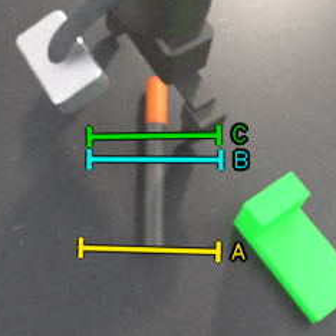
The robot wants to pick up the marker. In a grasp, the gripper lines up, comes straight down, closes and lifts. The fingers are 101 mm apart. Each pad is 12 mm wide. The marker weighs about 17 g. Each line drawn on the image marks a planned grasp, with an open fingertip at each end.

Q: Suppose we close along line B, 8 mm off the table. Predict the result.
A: It's held firmly, and lifts cleanly.
